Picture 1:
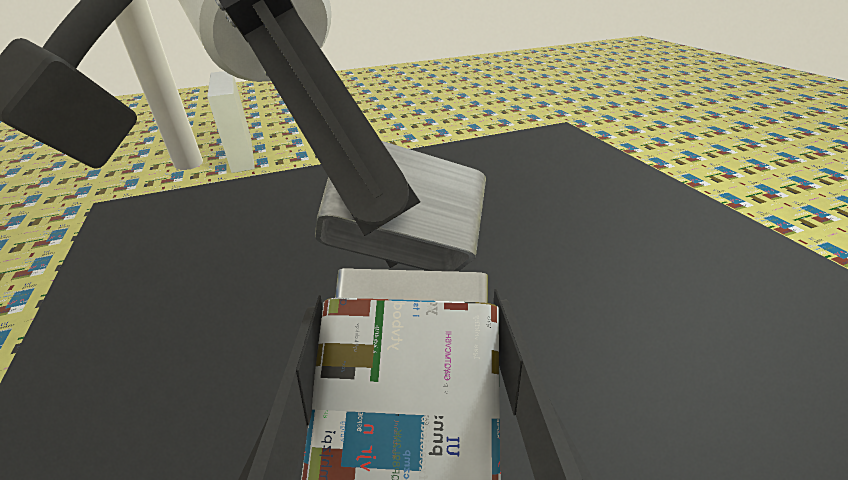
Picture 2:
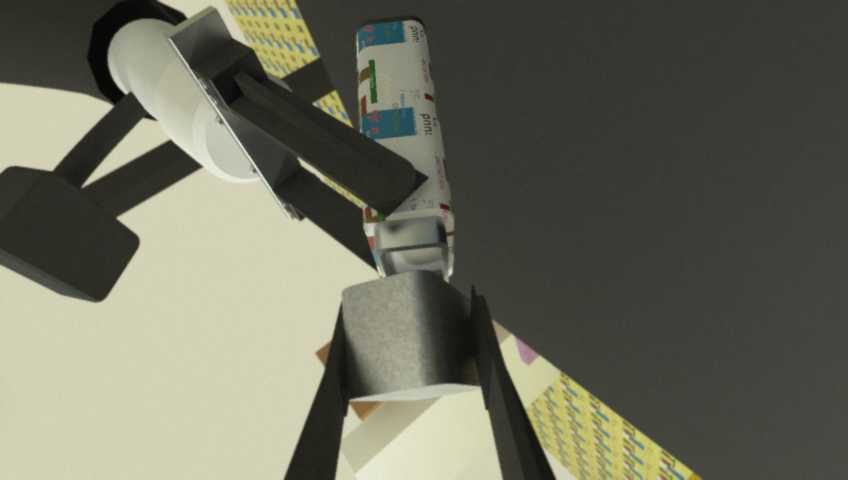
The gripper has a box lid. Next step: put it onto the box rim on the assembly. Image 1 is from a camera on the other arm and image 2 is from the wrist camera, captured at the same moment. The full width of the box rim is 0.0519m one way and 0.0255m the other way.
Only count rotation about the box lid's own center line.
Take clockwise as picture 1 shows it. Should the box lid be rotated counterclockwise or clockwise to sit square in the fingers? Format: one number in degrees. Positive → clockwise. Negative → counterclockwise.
-22

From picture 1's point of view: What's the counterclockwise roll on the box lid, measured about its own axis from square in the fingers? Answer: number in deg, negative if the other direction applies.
-22
